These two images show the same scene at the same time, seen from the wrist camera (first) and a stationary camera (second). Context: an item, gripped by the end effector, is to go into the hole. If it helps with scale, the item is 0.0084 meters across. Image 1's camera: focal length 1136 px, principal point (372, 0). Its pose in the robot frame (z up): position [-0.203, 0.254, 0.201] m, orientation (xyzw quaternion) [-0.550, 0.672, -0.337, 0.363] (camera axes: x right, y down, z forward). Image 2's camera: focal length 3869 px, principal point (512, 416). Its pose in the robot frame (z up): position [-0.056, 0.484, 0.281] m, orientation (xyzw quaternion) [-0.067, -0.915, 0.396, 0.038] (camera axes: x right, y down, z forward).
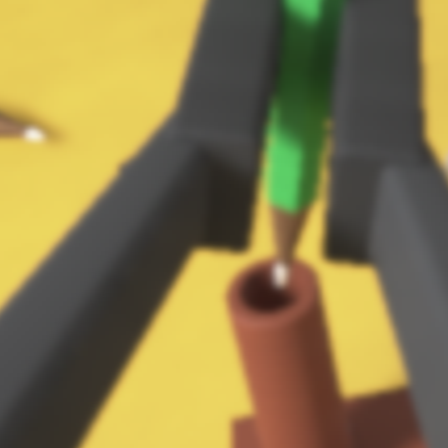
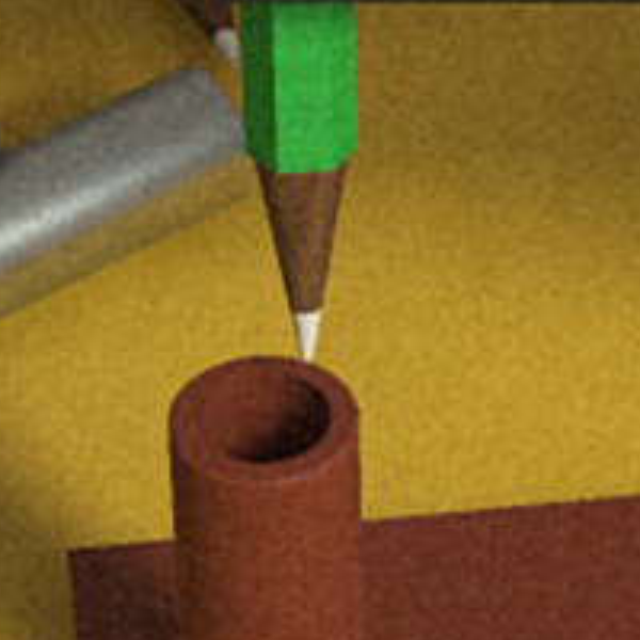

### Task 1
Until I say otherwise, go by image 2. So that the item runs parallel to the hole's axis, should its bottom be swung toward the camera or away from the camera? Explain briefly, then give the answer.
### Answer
Bottom at (307, 357)
20 mm back along its center line: (300, 119)
If it were straight, that would be at (301, 154)
The difference has a component of 41.1 px away from the camera
At about 8.57 px/mm, that's 41.1 / 8.57 = 4.8 mm
Its top leans asin(4.8 / 20) = 14° that way, so its bottom points toward the camera
So: away

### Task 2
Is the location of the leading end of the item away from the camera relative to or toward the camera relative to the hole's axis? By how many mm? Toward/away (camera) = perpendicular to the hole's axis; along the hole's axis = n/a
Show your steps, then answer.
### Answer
Image 2: bottom at (307, 357), hole at (263, 416)
Image 1: bottom at (281, 283), hole at (272, 288)
Let g be the gap along the axis, d the offset away from image 2's camera, and s the offset to the right in image 2
s ≈ 3.5 mm
In image 2 it looks 4.4 mm out along the axis: 0.73 g + 0.68 d - 0.01 s = 4.4
In image 1 it looks 1.5 mm across the axis (right is positive): 0.98 d - 0.19 s = 1.5
Solving: g = 4.0 mm, d = 2.2 mm
So: 2.2 mm away

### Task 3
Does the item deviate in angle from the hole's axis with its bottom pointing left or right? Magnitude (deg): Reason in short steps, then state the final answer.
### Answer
Bottom at (307, 357)
20 mm back along its center line: (300, 119)
If it were straight, that would be at (301, 154)
The difference has a component of 0.3 px left
At about 13.6 px/mm, that's 0.3 / 13.6 = 0.0 mm
Its top leans asin(0.0 / 20) = 0° that way
So: 0°

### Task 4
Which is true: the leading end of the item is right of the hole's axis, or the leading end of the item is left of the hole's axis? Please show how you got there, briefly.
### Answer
Bottom at (307, 357), hole at (263, 416)
Gap along the axis ≈ 4.1 mm
Pushed straight in, it lands at (308, 396)
Its miss has a component of 45.0 px right
Scale that way ≈ 12.98 px/mm
Offset = 45.0 / 12.98 = 3.5 mm
So: right
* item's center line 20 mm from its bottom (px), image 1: (293, 178)
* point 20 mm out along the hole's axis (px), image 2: (256, 217)
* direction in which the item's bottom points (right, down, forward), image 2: [0.00, 0.87, 0.49]
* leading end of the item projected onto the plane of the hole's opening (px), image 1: (285, 303)

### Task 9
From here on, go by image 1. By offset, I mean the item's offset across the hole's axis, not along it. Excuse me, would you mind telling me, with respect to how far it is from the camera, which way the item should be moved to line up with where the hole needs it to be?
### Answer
Farther from the camera
